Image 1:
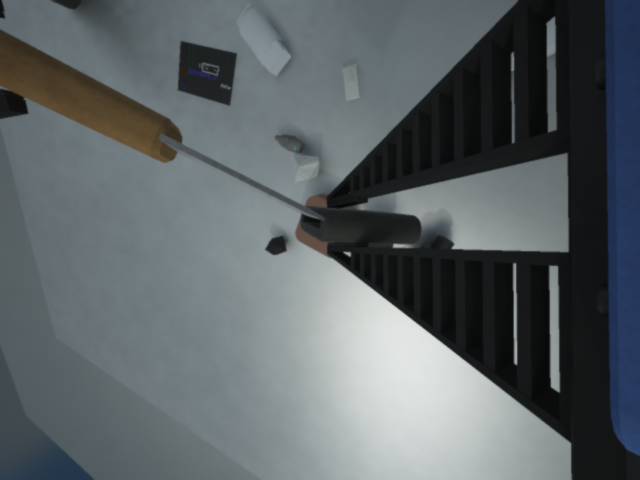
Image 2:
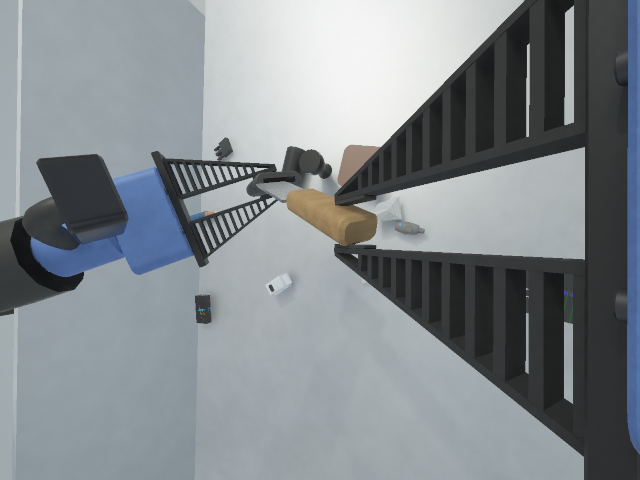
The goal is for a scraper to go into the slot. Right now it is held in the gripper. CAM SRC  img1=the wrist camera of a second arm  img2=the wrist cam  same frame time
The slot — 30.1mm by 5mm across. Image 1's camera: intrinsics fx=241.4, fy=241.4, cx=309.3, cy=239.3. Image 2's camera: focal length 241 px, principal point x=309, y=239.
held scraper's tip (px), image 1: x=315, y=216
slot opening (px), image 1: x=310, y=219
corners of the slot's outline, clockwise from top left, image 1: x=303, y=212, x=321, y=217, x=320, y=229, x=302, y=221
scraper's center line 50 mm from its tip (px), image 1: x=202, y=160
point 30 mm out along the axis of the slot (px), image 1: x=245, y=216
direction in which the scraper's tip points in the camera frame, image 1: [0.87, 0.40, 0.30]
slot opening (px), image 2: x=279, y=180
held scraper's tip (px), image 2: x=270, y=183
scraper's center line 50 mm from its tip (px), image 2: x=294, y=195
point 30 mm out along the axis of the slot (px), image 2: x=291, y=171
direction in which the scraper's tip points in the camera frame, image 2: [-0.47, -0.37, 0.80]
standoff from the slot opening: 0.6 mm
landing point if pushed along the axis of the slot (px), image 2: x=270, y=183
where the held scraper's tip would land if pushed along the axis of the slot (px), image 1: x=316, y=217
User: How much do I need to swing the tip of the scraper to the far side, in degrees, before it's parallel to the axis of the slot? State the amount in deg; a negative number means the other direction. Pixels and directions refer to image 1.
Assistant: 0
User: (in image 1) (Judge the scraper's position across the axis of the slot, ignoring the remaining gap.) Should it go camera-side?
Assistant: No.
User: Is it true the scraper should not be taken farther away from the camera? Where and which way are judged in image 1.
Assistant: No
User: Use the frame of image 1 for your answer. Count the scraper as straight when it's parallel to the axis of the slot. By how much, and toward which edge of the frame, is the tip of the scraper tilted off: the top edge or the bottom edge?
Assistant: 22° toward the bottom edge
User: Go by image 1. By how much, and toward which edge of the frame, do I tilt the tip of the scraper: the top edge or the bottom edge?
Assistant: 22° toward the top edge
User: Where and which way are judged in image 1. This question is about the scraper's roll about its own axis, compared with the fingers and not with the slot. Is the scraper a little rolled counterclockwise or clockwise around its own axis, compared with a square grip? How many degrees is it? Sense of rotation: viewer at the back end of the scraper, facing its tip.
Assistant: counterclockwise, 12 degrees
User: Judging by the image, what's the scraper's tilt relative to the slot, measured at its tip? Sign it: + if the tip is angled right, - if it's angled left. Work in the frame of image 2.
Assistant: -5°
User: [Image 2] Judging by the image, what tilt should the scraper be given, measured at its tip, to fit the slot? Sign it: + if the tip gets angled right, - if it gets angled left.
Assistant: 5°
